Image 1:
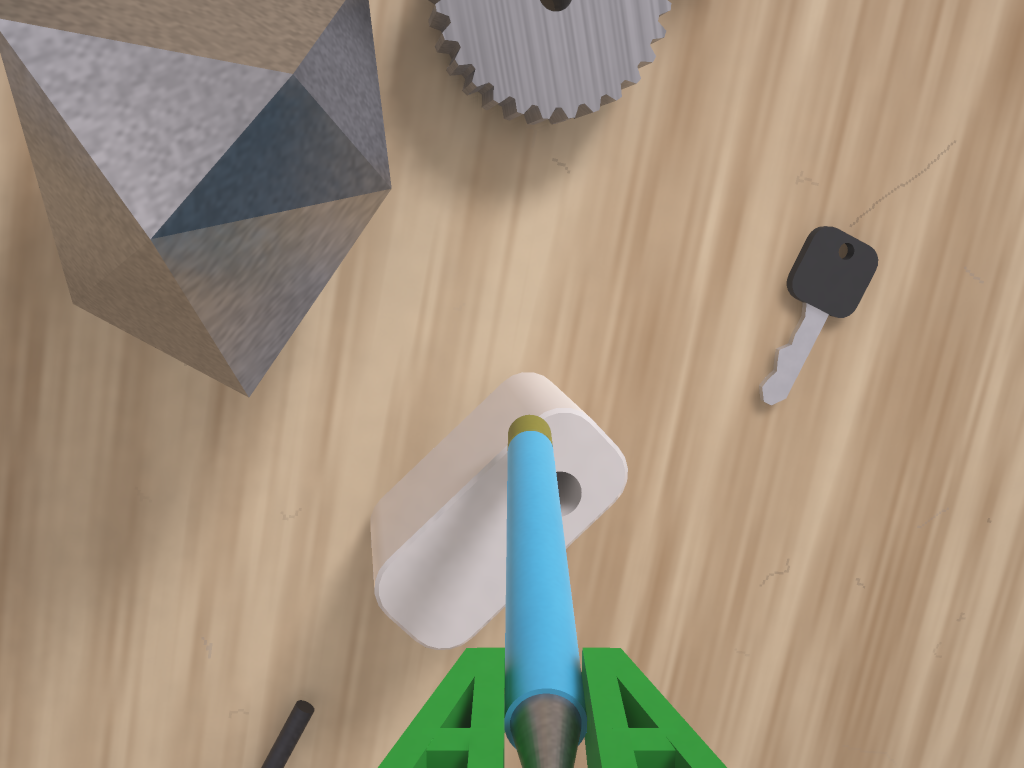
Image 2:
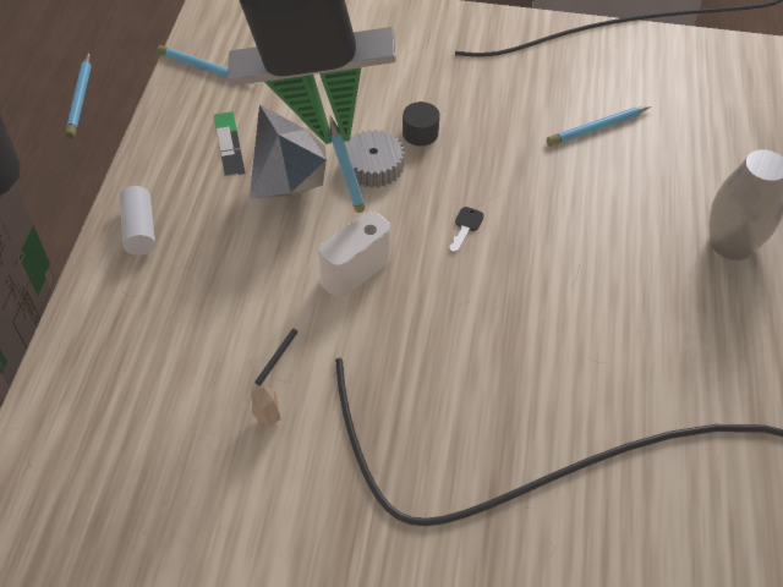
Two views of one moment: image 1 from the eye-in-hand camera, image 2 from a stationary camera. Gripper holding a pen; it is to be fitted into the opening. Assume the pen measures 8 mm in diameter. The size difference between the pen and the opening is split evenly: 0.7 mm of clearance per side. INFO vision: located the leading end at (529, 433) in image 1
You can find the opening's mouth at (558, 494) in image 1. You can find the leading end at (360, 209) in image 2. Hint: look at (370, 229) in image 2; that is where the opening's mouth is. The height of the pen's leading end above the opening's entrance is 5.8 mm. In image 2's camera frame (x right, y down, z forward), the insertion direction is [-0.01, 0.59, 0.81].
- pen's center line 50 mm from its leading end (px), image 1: (536, 561)
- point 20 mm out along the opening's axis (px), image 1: (584, 531)
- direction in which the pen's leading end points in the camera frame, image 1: [0.00, -0.28, 0.96]
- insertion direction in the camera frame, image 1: [-0.17, -0.20, 0.96]
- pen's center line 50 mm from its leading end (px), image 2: (345, 164)
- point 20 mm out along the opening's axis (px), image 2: (370, 210)
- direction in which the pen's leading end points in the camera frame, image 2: [0.16, 0.51, 0.84]
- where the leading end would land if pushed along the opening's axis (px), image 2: (360, 214)
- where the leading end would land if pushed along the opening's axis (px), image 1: (523, 425)
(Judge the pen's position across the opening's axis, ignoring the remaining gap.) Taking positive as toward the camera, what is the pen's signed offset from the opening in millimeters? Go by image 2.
-14.2 mm
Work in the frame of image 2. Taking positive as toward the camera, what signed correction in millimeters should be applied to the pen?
+14.2 mm
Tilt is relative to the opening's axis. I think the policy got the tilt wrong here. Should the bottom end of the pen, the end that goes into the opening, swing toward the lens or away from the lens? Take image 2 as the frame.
toward
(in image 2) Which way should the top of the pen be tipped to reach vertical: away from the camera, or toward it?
away
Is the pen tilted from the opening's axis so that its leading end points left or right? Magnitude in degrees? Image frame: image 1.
right, 10 deg
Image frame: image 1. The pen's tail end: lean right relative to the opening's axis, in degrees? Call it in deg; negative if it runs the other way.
-10
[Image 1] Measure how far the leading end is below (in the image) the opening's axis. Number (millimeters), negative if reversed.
-14.1
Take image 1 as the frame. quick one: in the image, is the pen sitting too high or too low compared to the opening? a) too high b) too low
a
